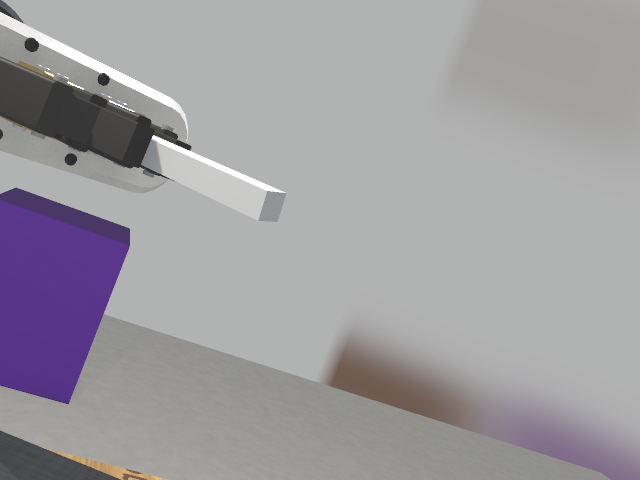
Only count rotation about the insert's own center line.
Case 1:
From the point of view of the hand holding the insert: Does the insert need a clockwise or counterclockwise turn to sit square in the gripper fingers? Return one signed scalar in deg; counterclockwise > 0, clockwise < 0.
10
